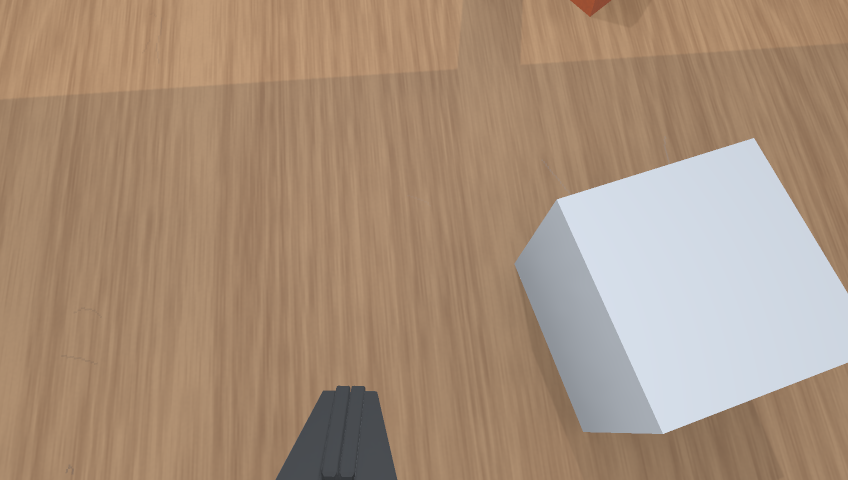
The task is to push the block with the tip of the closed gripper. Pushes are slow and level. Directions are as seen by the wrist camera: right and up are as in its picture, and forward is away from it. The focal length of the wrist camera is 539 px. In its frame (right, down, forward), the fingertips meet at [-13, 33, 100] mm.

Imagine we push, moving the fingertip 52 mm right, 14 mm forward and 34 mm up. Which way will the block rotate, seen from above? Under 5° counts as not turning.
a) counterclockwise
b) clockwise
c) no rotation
b

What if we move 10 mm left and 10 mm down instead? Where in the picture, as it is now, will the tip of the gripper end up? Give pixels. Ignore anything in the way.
[300, 467]
